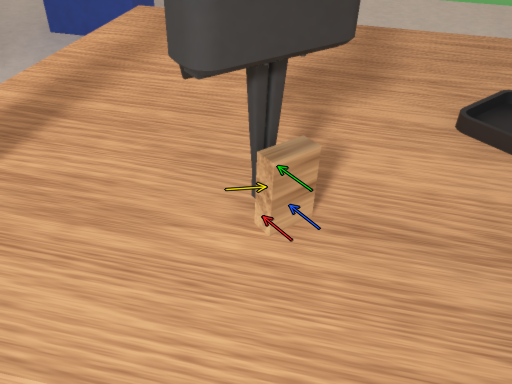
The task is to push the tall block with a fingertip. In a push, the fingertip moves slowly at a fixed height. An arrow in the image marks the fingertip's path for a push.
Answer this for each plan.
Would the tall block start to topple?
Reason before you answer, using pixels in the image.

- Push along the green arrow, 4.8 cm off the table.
Center of mass: (286, 186)
Path: (311, 190) to (278, 166)
The push is 4.8 cm up, and the edge of the base is 1.1 cm past the center of mass.
Tipping takes table friction over about 0.2, and most tables have more.
Answer: Yes
